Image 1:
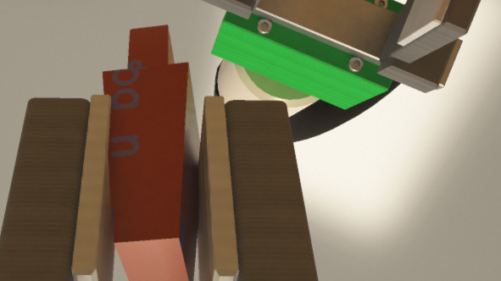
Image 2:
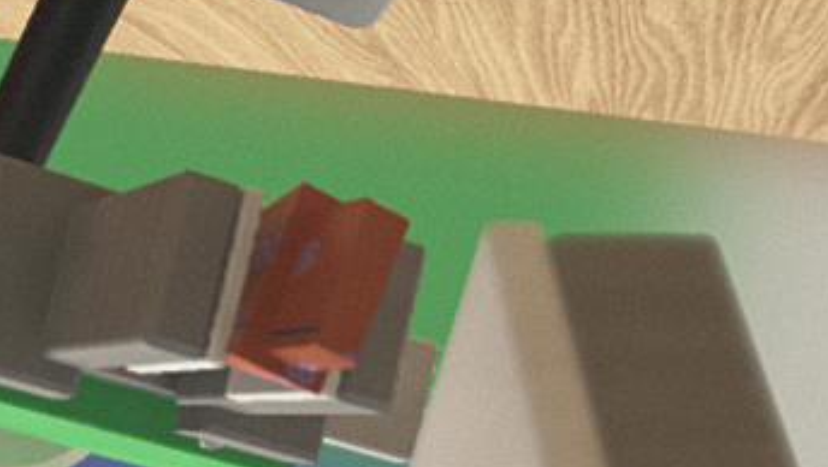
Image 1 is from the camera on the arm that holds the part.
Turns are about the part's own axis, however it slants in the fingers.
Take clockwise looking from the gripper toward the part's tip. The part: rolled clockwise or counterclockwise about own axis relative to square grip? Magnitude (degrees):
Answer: counterclockwise, 9°
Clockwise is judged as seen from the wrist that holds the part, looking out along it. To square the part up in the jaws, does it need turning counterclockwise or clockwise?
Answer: clockwise
